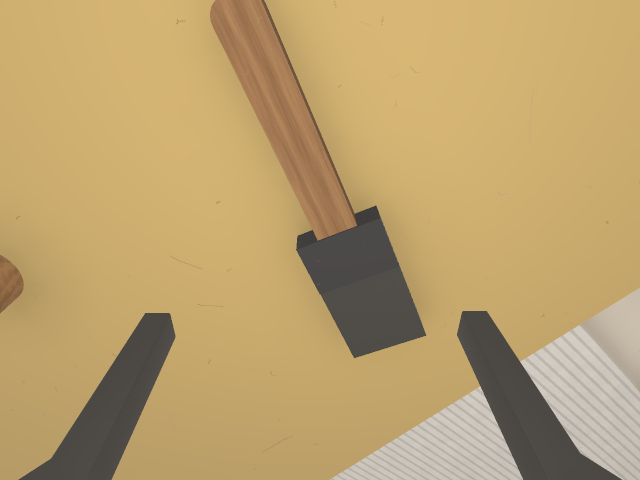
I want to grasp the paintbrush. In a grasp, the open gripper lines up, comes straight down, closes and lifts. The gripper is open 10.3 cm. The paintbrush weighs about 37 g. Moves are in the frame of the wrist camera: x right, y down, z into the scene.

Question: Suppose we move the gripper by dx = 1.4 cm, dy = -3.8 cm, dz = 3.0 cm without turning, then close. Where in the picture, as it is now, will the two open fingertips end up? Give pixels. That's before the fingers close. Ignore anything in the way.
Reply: [230, 222] and [466, 221]

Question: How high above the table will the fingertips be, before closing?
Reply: 0.6 cm

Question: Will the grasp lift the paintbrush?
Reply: Yes
